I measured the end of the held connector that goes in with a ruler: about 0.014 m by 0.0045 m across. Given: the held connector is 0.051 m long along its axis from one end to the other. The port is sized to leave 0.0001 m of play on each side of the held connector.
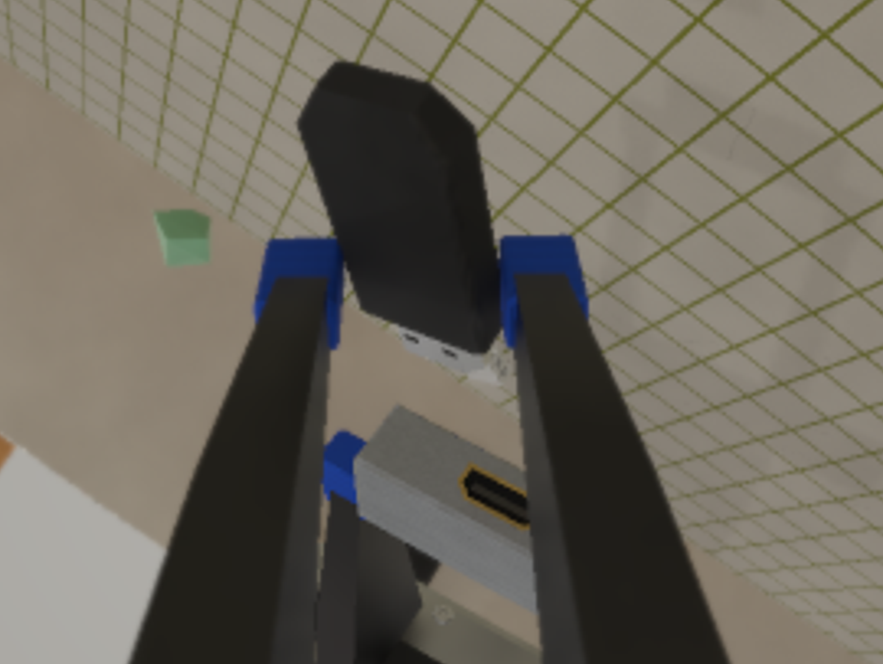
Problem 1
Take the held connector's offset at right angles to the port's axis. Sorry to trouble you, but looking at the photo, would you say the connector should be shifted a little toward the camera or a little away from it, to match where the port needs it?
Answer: toward
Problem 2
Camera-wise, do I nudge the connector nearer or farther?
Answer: nearer
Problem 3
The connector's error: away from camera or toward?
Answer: Away from the camera.
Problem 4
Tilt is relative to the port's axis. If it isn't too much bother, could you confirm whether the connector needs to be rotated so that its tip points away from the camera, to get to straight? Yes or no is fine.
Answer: No
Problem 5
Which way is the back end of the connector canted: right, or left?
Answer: It's canted left.
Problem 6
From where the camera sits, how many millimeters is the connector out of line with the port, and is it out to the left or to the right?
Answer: 11 mm, to the left
